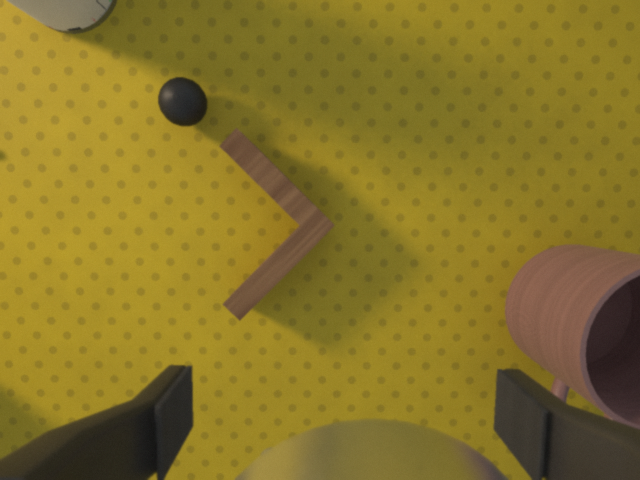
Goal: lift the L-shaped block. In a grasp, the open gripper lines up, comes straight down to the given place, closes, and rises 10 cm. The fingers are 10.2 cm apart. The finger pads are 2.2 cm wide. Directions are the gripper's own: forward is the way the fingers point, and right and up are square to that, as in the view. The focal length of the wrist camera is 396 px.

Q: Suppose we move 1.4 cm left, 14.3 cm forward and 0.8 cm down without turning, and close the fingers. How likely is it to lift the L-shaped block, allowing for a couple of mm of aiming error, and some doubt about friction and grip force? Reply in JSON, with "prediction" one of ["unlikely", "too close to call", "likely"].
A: {"prediction": "unlikely"}
